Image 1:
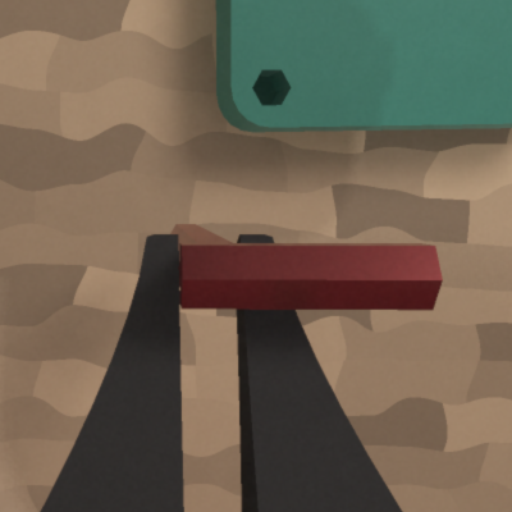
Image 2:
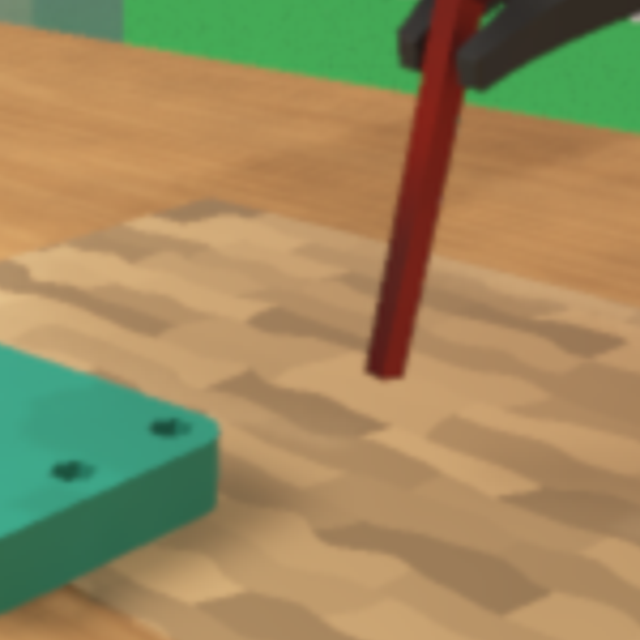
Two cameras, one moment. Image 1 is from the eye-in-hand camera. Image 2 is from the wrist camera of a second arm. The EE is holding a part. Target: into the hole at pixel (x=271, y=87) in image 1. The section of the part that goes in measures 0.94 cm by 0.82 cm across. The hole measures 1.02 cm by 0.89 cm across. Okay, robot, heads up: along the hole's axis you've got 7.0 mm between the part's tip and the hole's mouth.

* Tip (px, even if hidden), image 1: [185, 240]
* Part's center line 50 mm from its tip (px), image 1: [200, 257]
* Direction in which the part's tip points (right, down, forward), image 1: [0.04, -0.08, 1.00]
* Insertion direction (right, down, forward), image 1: [-0.09, -0.11, 0.99]
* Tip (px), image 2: [384, 372]
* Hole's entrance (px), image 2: [170, 428]
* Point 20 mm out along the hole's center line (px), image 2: [173, 334]
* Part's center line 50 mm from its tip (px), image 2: [434, 127]
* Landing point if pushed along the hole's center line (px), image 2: [381, 404]
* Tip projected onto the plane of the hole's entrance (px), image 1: [180, 237]

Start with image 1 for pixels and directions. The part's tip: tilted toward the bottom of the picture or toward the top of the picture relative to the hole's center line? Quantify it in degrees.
Down, 2°

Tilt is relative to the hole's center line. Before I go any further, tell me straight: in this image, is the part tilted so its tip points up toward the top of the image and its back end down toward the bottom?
No

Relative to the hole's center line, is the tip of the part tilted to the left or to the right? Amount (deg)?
Right, 7°

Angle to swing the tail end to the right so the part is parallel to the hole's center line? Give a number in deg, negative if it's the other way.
7

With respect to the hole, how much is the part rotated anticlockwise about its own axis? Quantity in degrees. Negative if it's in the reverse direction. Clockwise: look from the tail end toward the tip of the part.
-1

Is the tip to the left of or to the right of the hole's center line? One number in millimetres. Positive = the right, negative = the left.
-23.3

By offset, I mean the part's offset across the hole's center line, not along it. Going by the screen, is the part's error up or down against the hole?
The error is down on the screen.

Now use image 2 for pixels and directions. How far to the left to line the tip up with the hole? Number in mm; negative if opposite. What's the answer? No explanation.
42.4

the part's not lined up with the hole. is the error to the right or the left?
to the right
